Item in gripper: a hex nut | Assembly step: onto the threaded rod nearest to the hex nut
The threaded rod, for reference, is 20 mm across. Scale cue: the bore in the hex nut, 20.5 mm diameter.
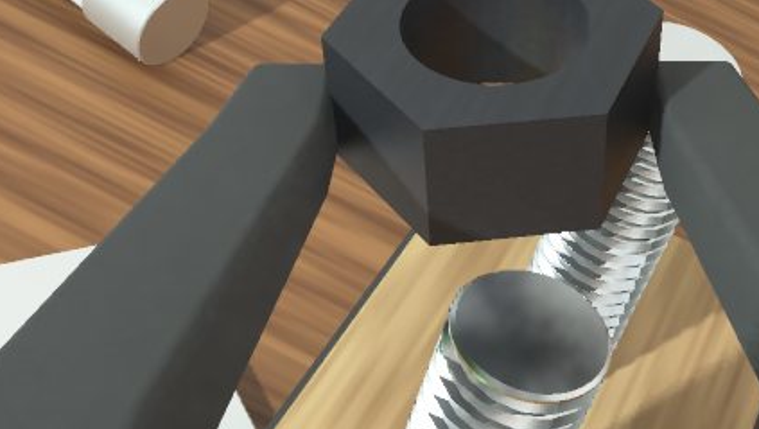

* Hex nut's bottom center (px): (497, 140)
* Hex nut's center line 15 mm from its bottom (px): (495, 37)
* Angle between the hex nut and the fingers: 72°
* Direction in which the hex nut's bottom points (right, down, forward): [-0.05, 0.71, 0.70]
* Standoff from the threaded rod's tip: 0.012 m
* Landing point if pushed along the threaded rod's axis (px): (472, 209)

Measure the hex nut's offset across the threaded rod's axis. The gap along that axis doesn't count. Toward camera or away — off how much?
15 mm away from the camera.

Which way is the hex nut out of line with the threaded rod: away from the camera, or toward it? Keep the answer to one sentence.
It is out of line away from the camera.

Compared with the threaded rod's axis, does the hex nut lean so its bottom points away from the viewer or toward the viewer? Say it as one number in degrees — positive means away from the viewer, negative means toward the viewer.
+5

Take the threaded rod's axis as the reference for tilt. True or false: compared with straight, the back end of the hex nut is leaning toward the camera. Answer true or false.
true

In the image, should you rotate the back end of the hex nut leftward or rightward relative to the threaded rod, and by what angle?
Rightward, 15°

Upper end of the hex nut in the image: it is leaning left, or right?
left

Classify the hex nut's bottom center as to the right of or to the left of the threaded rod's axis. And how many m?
Left, 0.012 m

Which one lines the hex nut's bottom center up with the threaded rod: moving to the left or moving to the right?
Right
